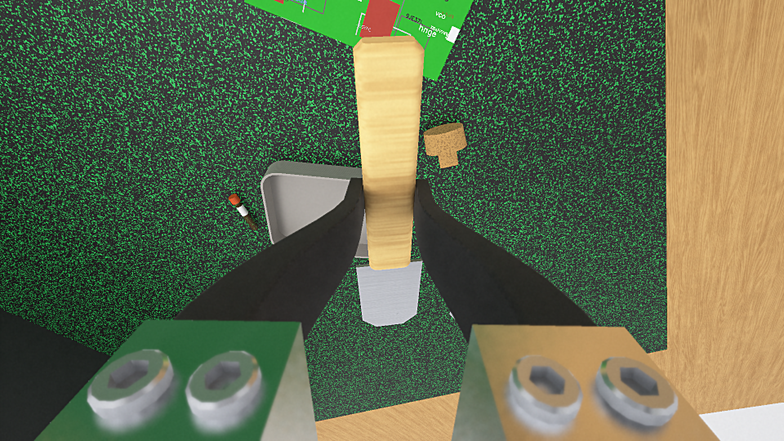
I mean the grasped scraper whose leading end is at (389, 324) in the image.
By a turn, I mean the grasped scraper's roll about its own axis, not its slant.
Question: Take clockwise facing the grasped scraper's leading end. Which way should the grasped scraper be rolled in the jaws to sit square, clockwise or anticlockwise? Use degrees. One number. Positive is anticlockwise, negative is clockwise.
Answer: 8
